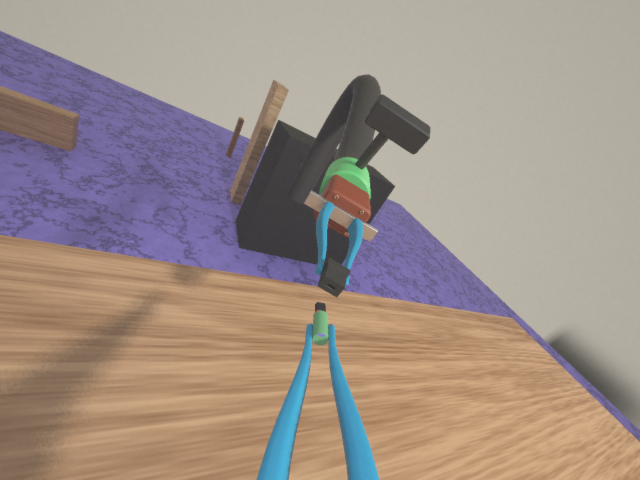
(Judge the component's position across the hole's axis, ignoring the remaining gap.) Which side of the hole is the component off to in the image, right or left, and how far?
Left, 4 mm
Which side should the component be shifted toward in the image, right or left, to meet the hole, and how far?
Right, 4 mm
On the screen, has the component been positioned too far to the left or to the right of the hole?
It has been positioned too far to the left.
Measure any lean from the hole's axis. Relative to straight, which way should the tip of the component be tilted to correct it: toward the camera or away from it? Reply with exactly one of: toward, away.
toward
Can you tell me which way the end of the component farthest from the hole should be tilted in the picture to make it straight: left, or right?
Left
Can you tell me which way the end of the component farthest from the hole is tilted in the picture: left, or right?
Right
